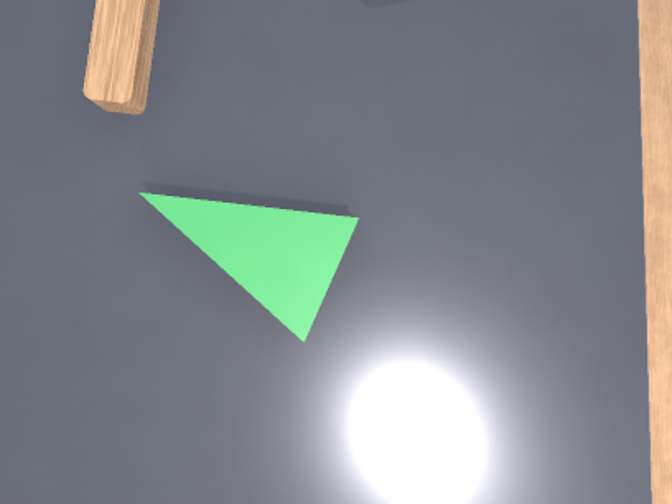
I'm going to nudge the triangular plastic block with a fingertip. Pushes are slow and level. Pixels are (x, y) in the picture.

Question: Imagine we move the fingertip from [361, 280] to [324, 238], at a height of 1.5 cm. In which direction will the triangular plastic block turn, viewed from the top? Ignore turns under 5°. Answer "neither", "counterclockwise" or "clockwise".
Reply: counterclockwise
